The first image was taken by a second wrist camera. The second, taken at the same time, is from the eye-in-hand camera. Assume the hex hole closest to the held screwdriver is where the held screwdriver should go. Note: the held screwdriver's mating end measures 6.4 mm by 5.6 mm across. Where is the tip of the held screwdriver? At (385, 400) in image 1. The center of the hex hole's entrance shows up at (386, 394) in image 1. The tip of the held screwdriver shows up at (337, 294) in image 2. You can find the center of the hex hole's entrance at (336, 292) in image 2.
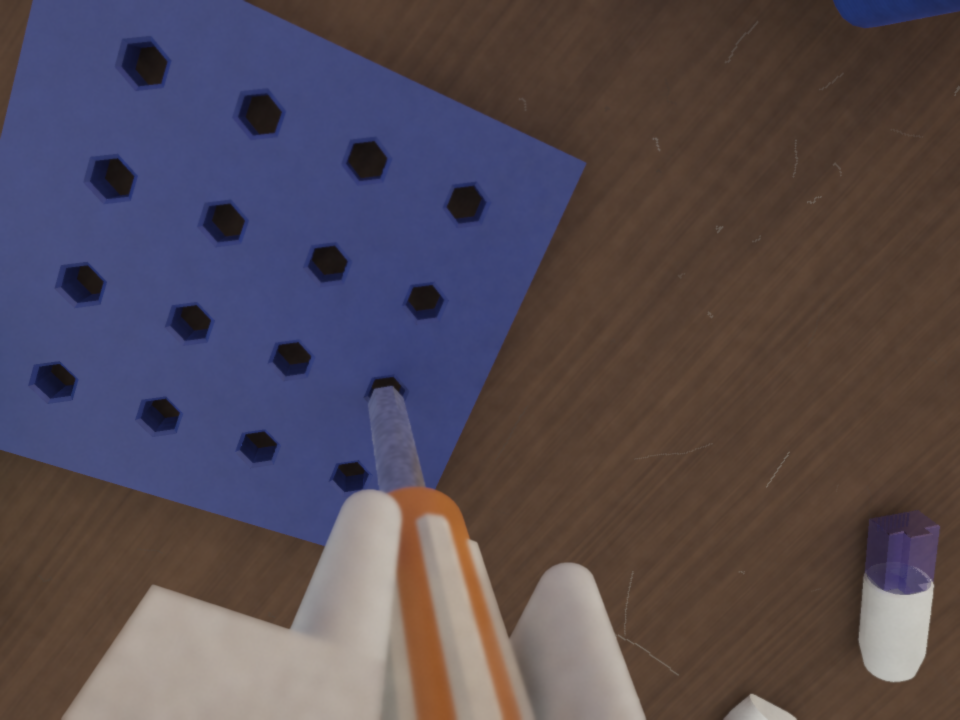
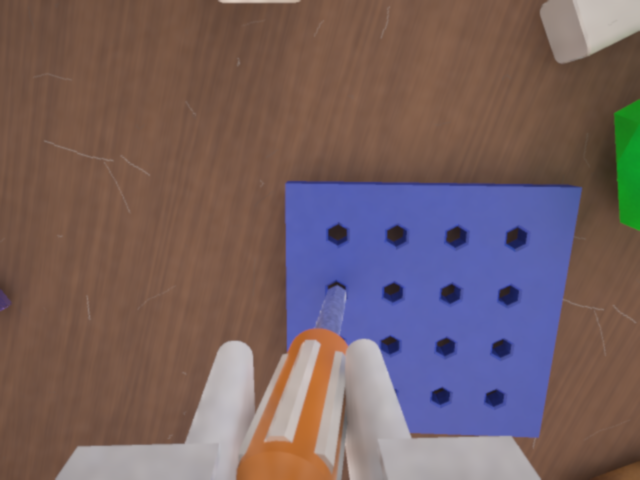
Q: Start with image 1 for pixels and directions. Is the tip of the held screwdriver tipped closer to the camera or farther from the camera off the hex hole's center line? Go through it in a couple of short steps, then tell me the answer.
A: Tip at (385, 400)
50 mm back along its center line: (421, 587)
If it were straight, that would be at (384, 569)
The difference has a component of 21.4 px farther from the camera
At about 7.44 px/mm, that's 21.4 / 7.44 = 2.9 mm
Its tail end leans asin(2.9 / 50) = 3° that way, so its tip points closer to the camera
Final answer: closer

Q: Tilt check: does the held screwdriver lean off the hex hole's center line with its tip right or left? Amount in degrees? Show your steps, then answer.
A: Tip at (385, 400)
50 mm back along its center line: (421, 587)
If it were straight, that would be at (384, 569)
The difference has a component of 36.8 px right
At about 8.86 px/mm, that's 36.8 / 8.86 = 4.2 mm
Its tail end leans asin(4.2 / 50) = 5° that way, so its tip points left
Final answer: left, 5°

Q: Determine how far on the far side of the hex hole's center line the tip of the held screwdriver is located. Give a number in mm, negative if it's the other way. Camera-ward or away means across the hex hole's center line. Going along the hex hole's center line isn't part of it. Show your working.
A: Image 1: tip at (385, 400), hex hole at (386, 394)
Image 2: tip at (337, 294), hex hole at (336, 292)
Let g be the gap along the axis, d the offset away from image 1's camera, and s the offset to the right in image 1
s ≈ -0.2 mm
In image 1 it looks 1.1 mm out along the axis: 0.37 g + 0.93 d = 1.1
In image 2 it looks 0.8 mm out along the axis: 0.37 g - 0.87 d + 0.32 s = 0.8
Solving: g = 2.6 mm, d = 0.1 mm
Final answer: 0.1

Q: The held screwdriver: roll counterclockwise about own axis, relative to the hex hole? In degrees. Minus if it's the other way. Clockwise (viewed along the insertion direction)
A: 0
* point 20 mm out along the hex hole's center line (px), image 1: (386, 441)
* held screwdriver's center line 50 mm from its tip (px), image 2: (312, 383)
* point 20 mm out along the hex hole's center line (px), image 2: (336, 319)
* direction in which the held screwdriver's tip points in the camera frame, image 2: [0.14, -0.23, 0.96]
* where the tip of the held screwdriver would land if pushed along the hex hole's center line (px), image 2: (337, 291)
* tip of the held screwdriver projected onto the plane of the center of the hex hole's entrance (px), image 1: (385, 395)

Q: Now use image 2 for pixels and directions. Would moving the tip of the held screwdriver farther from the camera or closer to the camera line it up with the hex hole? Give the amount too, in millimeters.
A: farther, 0.2 mm
